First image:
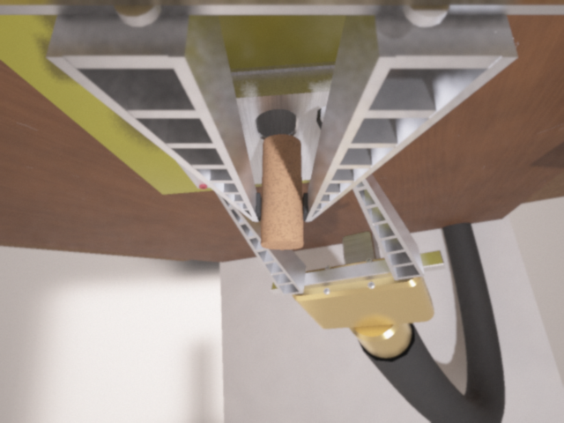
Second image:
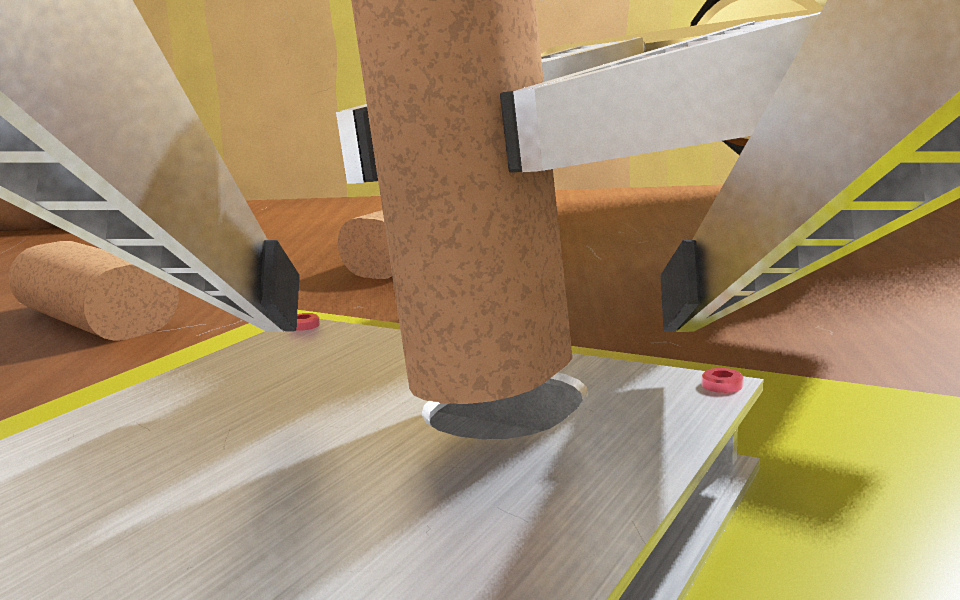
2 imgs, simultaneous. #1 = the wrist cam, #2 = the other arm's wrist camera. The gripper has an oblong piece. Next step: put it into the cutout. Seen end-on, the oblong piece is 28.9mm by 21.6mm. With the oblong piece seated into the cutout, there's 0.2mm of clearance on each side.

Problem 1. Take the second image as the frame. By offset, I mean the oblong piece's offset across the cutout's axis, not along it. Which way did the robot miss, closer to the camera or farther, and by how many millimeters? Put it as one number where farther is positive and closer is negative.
-8.3 mm
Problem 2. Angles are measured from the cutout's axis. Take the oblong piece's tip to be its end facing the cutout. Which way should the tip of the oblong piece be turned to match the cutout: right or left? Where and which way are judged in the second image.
Left
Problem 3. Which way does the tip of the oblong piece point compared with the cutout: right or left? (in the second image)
Right
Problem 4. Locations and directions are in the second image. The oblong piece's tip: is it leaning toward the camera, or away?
toward
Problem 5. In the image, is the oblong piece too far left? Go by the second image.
Yes
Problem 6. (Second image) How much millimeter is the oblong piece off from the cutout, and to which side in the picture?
2.0 mm to the left
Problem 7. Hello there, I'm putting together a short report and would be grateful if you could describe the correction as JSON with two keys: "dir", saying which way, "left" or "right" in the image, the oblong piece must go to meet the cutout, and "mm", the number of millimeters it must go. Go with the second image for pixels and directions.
{"dir": "right", "mm": 2.0}
